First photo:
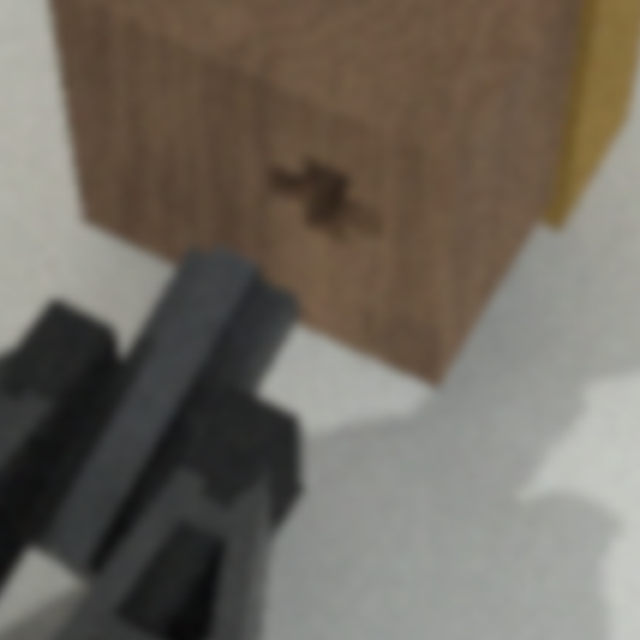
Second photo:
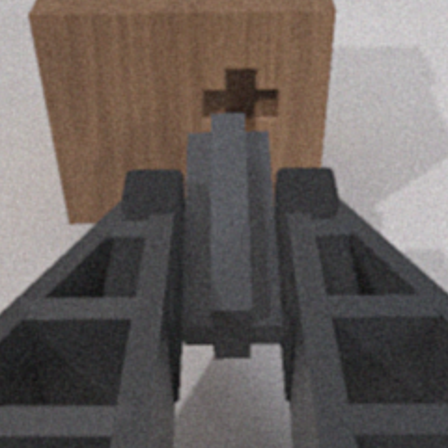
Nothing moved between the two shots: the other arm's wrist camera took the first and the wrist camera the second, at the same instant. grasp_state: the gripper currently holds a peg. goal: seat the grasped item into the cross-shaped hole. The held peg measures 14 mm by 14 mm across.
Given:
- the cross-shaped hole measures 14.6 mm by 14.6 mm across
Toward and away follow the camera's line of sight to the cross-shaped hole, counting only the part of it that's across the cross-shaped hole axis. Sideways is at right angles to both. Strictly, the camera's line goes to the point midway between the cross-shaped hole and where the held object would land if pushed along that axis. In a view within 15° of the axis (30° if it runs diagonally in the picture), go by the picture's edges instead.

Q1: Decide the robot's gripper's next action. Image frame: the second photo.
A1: Tilt the peg's tail end 12 deg toward the camera, pivoting on its tip. Move the peg 2 mm right. Then push it straight in.
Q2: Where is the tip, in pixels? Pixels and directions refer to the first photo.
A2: [246, 278]
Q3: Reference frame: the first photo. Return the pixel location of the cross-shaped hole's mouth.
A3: [323, 204]
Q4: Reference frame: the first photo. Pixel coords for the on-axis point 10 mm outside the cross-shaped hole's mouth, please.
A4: [281, 265]
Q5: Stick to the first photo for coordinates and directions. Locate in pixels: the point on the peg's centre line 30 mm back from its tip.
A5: [117, 502]
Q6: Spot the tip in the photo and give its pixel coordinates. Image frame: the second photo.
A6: [228, 143]
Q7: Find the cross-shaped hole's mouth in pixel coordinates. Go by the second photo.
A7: [240, 105]
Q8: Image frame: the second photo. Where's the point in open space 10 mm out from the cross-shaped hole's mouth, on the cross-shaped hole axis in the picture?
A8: [241, 133]
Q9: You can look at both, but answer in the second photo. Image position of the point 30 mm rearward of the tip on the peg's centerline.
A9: [230, 284]
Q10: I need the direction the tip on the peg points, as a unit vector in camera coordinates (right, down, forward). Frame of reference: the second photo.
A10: [0.00, -0.79, 0.61]
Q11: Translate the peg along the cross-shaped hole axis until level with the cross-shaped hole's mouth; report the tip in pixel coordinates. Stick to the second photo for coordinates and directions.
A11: [227, 104]
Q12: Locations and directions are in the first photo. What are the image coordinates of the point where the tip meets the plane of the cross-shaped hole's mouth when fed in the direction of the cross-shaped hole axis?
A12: [305, 194]
